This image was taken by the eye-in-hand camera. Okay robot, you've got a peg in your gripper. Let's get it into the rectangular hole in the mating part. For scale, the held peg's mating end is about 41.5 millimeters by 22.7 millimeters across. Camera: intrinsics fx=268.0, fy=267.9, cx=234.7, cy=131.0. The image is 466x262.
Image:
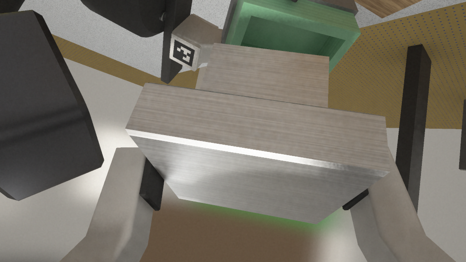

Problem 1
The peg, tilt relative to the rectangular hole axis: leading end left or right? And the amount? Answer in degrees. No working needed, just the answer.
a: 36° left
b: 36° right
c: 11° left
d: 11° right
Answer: d

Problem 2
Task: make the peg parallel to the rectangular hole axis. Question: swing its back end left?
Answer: No

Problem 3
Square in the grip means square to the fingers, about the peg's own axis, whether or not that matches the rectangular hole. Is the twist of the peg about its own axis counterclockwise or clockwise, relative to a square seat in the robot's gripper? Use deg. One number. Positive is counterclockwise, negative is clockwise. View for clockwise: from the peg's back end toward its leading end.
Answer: 1

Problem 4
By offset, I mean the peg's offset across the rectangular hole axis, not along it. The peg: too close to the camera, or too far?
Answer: Too close

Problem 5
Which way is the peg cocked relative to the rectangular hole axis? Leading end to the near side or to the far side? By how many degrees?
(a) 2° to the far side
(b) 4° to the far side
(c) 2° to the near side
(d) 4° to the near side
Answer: c

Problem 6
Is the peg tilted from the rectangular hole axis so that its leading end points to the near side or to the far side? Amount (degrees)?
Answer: Near side, 2°

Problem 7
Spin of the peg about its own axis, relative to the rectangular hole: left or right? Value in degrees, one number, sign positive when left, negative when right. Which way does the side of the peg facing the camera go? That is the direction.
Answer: 16

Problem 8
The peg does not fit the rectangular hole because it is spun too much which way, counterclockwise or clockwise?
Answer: counterclockwise
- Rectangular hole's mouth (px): [288, 50]
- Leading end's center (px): [267, 70]
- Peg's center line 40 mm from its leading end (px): [251, 163]
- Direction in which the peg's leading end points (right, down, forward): [0.19, -0.86, 0.47]
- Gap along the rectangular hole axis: 15.8 mm
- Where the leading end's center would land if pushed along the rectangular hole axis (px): [265, 44]
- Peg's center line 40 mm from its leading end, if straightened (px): [275, 161]
